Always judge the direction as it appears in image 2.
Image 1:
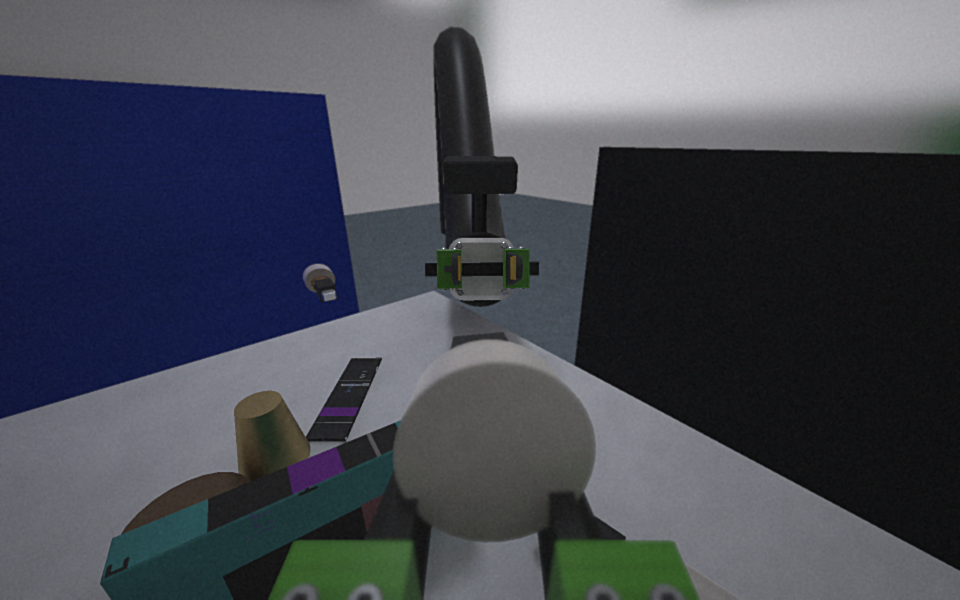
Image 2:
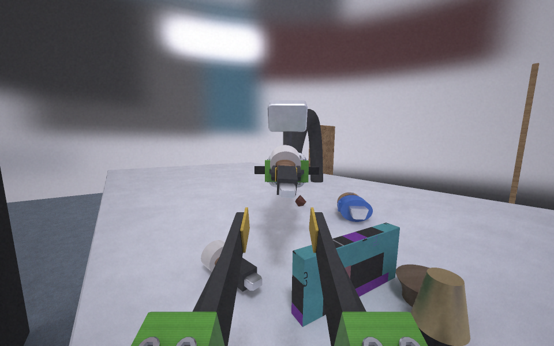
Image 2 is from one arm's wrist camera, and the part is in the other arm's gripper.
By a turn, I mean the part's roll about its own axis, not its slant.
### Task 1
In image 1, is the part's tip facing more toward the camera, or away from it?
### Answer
Away

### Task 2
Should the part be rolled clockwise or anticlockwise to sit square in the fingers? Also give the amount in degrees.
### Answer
Anticlockwise, 5 degrees

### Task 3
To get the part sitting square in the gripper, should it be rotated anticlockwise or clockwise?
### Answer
Anticlockwise
